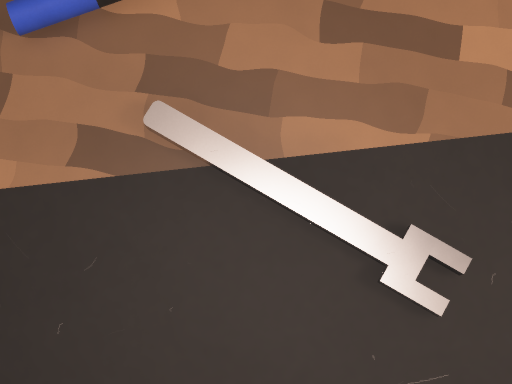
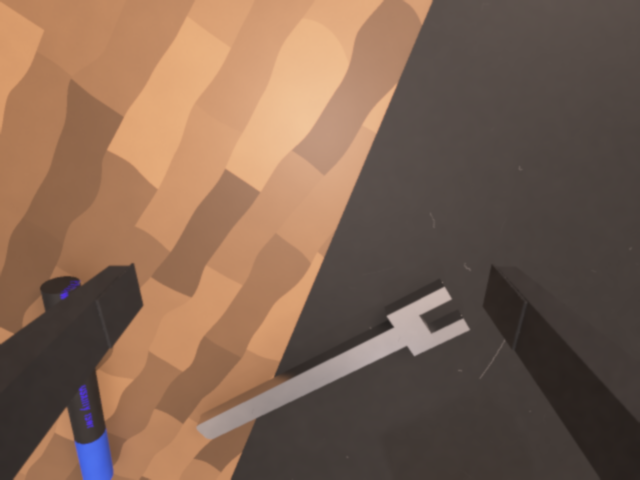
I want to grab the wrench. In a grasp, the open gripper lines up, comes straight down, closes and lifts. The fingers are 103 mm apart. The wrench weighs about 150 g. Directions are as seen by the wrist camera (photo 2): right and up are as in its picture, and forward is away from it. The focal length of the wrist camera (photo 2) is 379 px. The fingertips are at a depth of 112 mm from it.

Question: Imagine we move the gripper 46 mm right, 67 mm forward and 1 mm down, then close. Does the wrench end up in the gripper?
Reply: No.
